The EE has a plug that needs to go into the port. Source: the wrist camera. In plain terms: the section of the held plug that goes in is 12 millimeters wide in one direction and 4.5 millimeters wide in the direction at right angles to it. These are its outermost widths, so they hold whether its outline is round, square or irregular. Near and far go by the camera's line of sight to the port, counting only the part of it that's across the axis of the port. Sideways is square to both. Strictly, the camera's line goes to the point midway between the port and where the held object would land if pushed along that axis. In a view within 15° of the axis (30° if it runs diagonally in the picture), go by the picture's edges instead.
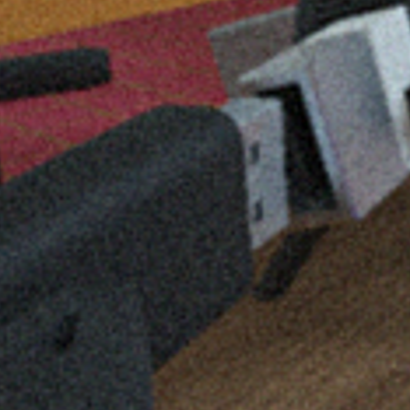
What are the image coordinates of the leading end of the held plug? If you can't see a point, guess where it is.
x=263, y=161

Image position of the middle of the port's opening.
x=296, y=150

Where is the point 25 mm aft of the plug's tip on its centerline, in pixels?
x=115, y=257

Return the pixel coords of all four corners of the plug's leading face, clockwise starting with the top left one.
x=238, y=96, x=281, y=99, x=288, y=225, x=246, y=220

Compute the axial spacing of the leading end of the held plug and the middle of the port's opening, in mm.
2.6 mm

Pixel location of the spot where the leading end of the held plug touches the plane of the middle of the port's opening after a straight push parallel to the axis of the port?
x=276, y=152

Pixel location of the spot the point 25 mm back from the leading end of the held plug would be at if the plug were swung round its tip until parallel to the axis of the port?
x=114, y=271

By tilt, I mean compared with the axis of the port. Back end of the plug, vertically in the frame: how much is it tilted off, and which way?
1.8°, up

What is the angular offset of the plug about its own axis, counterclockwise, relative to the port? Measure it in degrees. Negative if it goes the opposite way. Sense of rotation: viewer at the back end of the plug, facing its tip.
-15.4

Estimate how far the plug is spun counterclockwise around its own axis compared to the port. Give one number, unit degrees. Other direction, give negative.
-15.4

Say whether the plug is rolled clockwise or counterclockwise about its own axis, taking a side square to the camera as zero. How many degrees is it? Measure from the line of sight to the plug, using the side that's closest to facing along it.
Clockwise, 32.4°

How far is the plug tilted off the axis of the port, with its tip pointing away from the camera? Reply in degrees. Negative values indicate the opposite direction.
2.0

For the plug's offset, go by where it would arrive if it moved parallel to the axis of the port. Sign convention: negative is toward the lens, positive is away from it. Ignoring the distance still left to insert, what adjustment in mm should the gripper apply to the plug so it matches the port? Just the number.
-2.0

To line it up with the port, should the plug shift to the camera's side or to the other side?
the camera's side
